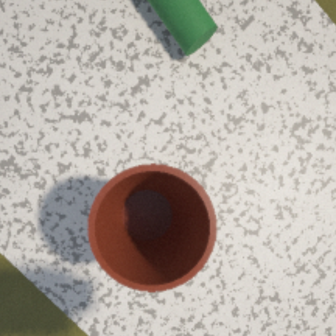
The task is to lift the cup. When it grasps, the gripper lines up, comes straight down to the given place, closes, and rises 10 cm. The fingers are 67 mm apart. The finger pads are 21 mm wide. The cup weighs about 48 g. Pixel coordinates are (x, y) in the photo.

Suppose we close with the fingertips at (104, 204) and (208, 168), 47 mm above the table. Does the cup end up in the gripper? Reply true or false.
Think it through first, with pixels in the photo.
Way in: a finger hits the cup at (97, 213).
Answer: false
